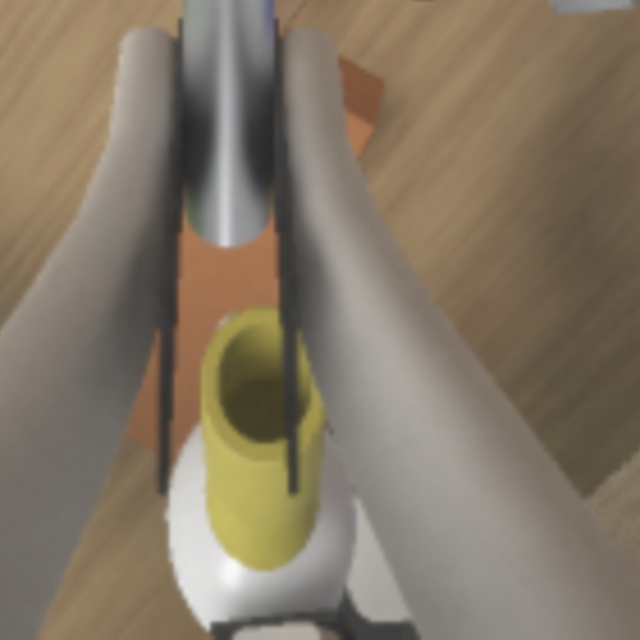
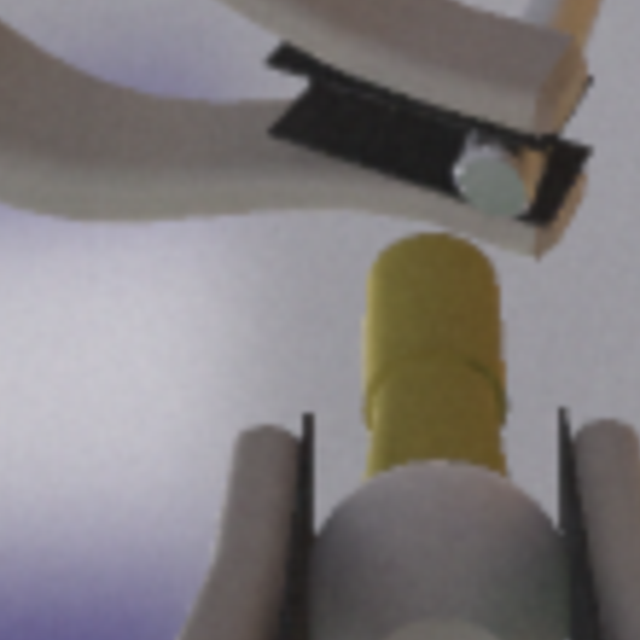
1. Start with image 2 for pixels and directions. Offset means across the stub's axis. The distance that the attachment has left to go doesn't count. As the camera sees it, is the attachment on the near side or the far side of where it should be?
the near side
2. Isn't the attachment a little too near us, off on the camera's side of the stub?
Yes
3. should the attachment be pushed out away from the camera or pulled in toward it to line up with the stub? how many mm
pushed out away from the camera, 4 mm
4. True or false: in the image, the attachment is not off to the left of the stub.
False
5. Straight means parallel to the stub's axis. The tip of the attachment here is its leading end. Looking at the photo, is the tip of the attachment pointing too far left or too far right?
It's pointing too far left.
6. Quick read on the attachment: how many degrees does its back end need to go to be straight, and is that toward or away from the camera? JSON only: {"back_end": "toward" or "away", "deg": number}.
{"back_end": "away", "deg": 6}
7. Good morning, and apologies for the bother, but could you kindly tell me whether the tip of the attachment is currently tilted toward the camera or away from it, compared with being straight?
Away
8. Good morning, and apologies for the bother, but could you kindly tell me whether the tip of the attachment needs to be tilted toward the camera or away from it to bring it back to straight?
Toward
